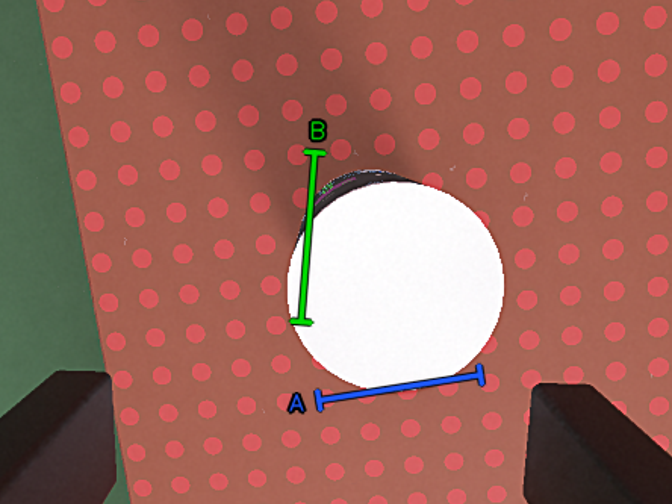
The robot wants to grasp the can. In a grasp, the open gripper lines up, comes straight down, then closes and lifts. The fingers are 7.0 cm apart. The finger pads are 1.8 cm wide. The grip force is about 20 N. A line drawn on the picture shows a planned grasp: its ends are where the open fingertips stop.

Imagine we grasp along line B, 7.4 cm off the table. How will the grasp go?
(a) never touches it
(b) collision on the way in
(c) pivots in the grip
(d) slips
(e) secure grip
b
